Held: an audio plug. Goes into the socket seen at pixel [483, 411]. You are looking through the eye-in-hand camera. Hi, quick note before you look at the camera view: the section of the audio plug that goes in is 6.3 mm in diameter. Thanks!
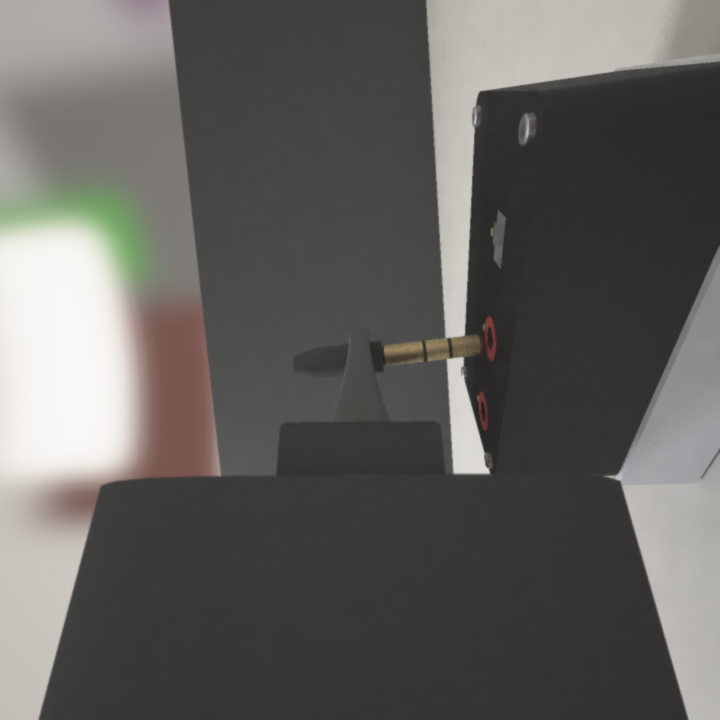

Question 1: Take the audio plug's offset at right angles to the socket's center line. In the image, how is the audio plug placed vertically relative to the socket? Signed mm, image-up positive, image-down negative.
+20.8 mm
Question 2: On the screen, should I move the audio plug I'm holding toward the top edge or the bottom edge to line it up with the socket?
bottom
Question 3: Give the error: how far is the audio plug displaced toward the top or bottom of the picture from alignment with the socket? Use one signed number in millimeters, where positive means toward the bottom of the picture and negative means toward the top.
-20.8 mm
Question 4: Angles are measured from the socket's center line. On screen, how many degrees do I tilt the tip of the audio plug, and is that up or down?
2.5°, down
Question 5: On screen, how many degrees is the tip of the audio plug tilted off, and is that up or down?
2.5°, up
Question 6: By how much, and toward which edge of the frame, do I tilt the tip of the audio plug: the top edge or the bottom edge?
2.5° toward the bottom edge
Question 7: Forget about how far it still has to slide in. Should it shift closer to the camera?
No
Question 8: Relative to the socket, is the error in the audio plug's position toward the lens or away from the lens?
Toward the lens
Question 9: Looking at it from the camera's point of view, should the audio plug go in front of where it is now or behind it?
behind
